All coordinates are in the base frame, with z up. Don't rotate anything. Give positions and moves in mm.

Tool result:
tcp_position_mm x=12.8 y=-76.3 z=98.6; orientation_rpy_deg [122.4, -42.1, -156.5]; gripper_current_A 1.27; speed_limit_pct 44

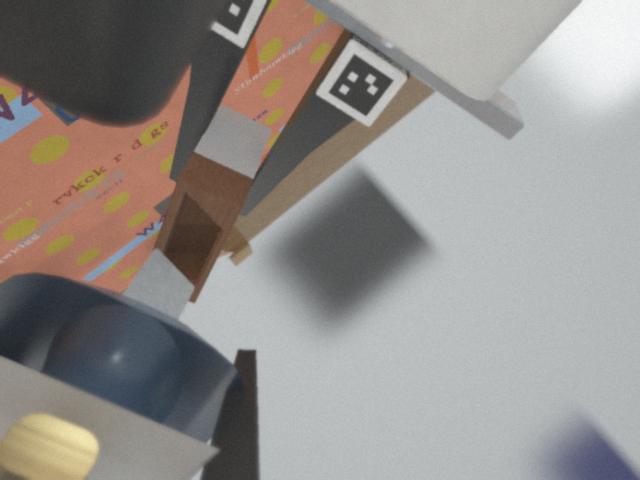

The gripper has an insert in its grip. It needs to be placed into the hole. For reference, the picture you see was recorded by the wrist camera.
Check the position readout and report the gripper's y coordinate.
-76.3 mm
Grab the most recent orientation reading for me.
[122.4, -42.1, -156.5]
